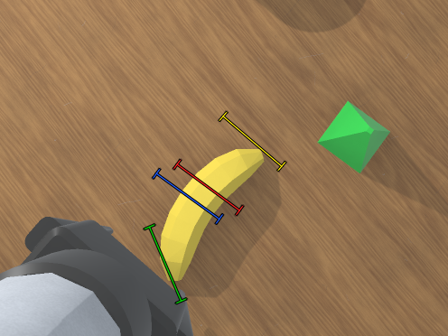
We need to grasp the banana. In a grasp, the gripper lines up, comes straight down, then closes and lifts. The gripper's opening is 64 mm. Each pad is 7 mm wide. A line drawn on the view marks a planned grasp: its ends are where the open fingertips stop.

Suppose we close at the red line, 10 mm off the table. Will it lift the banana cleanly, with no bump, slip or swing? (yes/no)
yes
